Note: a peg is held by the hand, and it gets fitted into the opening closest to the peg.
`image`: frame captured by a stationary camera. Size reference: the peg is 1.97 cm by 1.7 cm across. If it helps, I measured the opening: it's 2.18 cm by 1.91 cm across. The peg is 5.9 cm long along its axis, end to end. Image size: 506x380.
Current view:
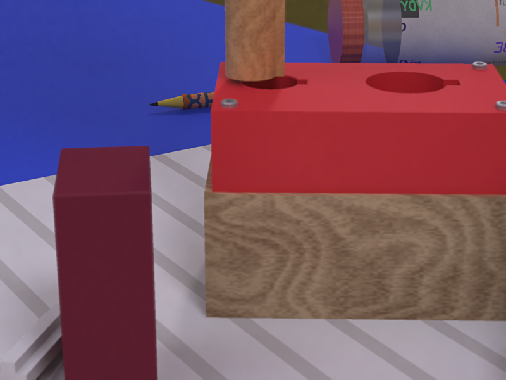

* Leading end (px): (250, 74)
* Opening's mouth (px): (270, 81)
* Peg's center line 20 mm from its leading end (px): (250, 15)
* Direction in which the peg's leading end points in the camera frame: [0.00, 0.94, 0.35]
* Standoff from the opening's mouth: 2.2 mm
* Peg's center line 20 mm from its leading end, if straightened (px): (250, 15)
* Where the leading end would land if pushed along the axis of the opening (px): (250, 80)
